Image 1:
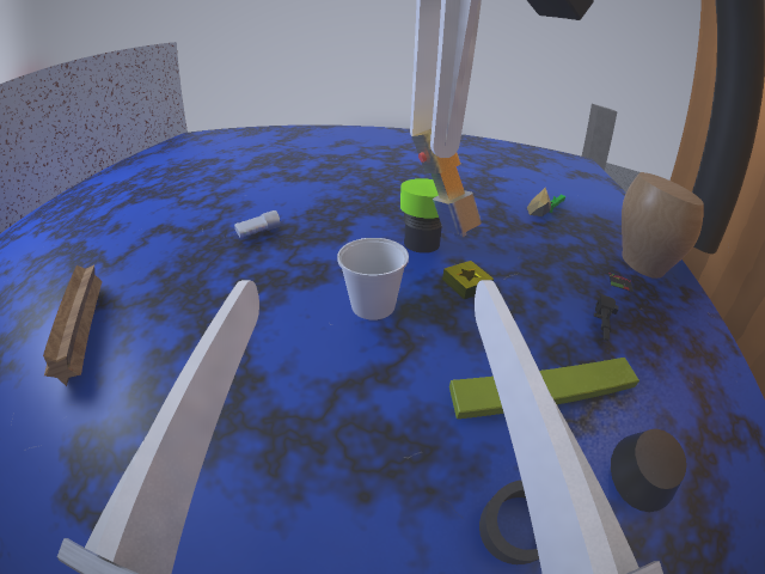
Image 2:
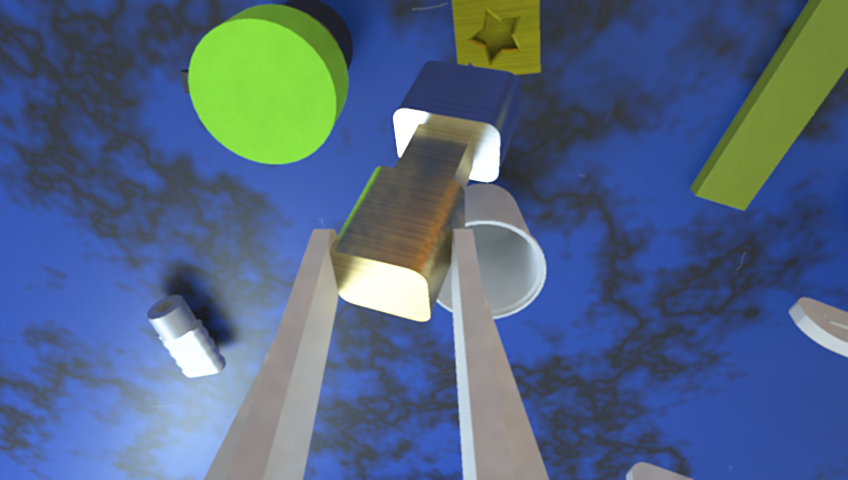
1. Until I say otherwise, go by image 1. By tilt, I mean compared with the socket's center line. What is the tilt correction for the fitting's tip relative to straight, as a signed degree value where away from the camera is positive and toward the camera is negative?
+2.1°

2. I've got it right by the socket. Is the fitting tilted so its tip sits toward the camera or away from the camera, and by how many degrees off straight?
Tip toward the camera, 2.1°

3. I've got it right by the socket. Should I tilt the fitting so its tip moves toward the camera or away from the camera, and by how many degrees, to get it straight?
Tip away from the camera, 2.1°

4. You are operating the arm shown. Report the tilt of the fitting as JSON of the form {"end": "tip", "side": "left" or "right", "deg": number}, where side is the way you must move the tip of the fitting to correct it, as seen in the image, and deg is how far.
{"end": "tip", "side": "left", "deg": 23.9}

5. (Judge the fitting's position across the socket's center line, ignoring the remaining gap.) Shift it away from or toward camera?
Toward

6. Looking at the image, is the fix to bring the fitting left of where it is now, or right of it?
The fix is to bring it right.

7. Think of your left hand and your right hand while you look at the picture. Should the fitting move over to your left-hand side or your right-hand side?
It should move over to the right-hand side.

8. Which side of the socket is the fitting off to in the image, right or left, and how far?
Left, 8.3 mm

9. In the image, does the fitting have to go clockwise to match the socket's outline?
No.

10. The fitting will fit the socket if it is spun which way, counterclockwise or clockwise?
counterclockwise

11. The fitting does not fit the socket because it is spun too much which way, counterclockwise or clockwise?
clockwise
